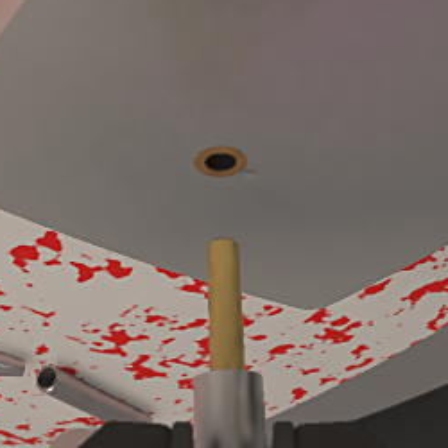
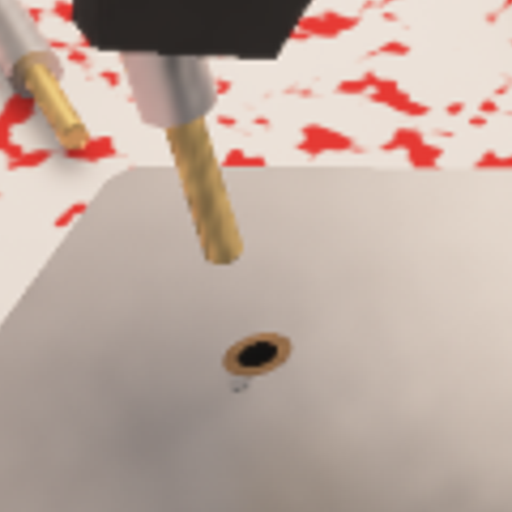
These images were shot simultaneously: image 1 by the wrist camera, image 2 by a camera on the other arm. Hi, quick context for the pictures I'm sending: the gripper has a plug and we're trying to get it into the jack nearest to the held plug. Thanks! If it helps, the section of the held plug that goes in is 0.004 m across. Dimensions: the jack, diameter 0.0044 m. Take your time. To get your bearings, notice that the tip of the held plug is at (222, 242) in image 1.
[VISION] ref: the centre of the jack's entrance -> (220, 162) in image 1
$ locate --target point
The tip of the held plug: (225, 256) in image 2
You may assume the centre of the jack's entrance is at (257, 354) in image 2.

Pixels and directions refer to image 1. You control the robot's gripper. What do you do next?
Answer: It's lined up and straight, so push it straight in.
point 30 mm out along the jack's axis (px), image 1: (228, 374)
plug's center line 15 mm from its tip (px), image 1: (227, 354)
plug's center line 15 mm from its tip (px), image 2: (186, 131)
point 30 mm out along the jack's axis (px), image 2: (181, 110)
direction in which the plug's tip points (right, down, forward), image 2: [0.16, 0.81, 0.57]
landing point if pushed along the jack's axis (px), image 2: (256, 354)
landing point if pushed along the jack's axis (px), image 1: (219, 162)
